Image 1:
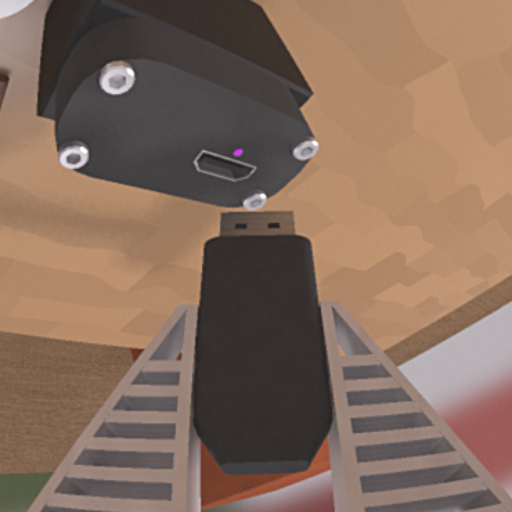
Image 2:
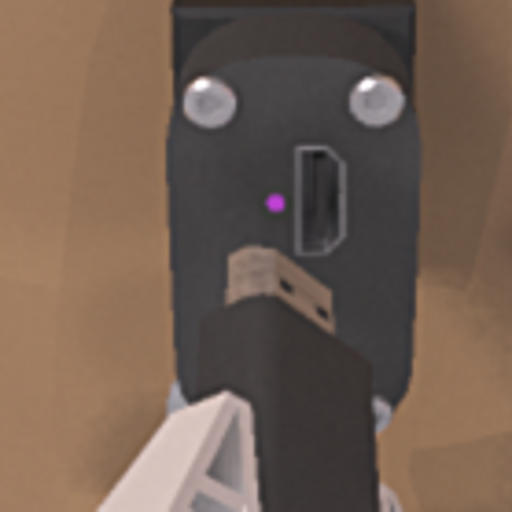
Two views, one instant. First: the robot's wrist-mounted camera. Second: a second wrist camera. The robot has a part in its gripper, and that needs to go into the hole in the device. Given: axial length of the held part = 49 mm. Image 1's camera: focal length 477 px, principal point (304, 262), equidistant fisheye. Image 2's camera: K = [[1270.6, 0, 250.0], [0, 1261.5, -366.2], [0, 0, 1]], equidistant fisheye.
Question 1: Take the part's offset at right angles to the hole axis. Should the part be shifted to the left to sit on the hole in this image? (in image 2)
No
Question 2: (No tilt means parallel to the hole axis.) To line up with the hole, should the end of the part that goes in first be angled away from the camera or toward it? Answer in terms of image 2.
away
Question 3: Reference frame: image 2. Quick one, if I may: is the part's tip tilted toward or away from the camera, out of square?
Toward
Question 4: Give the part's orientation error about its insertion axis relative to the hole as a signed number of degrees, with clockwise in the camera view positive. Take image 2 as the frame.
-37.6°
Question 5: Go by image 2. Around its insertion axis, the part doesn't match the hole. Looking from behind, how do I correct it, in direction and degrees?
Clockwise by 37.6°
